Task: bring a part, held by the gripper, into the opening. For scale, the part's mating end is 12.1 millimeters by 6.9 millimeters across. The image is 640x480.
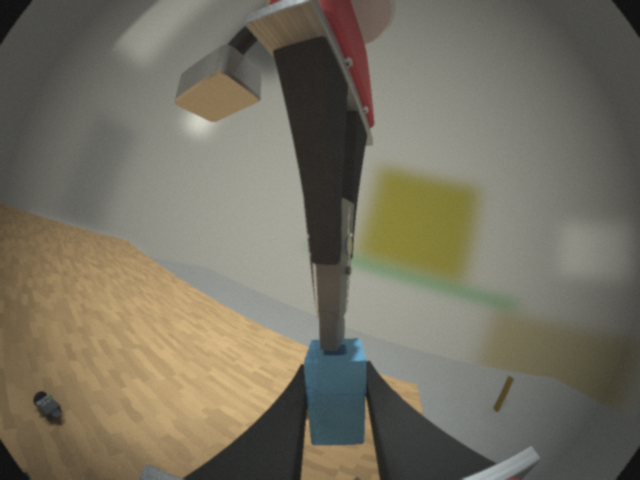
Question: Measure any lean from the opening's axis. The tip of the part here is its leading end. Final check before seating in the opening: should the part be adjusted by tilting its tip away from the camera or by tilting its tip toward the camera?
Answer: It should be adjusted by tilting its tip 8° toward the camera.
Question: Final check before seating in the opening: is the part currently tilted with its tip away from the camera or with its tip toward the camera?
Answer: It is tilted with its tip 8° away from the camera.
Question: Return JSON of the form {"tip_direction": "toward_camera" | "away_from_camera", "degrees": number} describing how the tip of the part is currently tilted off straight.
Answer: {"tip_direction": "away_from_camera", "degrees": 8}
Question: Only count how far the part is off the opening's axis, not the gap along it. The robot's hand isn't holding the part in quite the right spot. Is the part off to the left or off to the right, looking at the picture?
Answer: It's off to the left.
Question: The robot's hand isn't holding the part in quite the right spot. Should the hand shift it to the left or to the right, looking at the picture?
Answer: It should shift it to the right.
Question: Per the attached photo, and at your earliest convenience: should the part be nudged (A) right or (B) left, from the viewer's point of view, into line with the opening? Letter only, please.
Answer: A
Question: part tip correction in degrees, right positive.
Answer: 2
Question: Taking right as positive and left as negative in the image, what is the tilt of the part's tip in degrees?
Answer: -2°
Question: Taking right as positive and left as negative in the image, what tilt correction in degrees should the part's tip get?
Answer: 2°
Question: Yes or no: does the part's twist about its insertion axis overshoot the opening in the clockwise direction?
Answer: Yes
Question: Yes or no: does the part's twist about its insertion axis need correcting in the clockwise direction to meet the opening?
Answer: No
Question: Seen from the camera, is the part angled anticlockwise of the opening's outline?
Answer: No
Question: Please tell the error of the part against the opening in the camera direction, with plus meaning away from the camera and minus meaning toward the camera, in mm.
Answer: -2.0 mm
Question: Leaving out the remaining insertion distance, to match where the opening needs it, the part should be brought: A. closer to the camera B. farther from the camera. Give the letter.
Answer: B
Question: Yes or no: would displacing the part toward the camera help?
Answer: No
